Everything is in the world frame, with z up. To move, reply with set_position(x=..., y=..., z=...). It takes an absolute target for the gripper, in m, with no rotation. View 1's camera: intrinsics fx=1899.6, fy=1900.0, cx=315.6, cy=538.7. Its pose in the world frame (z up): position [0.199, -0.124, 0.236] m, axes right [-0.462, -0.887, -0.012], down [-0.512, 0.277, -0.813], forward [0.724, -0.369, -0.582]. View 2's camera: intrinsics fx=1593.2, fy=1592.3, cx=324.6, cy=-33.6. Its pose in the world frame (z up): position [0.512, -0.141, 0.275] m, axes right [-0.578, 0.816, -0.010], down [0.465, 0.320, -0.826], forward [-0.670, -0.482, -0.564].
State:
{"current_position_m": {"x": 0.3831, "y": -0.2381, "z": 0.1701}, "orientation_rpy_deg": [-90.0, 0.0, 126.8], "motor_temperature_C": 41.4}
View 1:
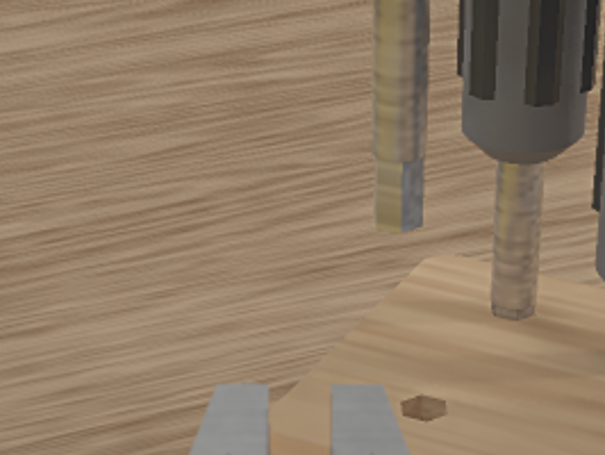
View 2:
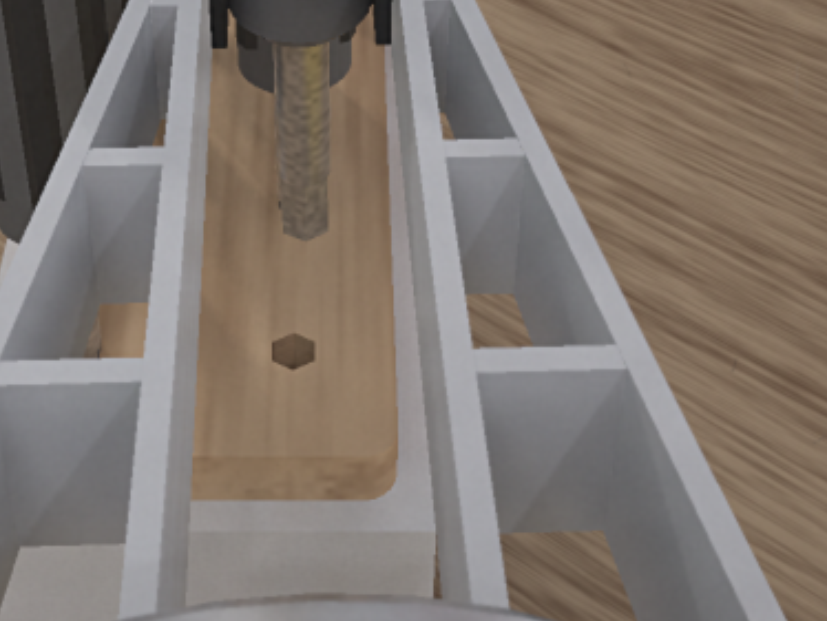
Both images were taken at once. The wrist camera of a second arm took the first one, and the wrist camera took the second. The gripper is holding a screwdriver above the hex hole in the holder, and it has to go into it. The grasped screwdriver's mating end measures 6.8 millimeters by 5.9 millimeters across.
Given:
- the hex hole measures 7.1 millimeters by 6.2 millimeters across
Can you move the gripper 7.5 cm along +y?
set_position(x=0.3831, y=-0.1631, z=0.1701)
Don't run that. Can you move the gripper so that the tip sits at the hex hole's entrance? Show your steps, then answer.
Now at {"x": 0.3831, "y": -0.2381, "z": 0.1701}
Move by {"x": -0.0014, "y": -0.0037, "z": -0.0277}
x: 0.3831 - 0.0014 = 0.3817
y: -0.2381 - 0.0037 = -0.2418
z: 0.1701 - 0.0277 = 0.1424
Answer: set_position(x=0.3817, y=-0.2418, z=0.1424)
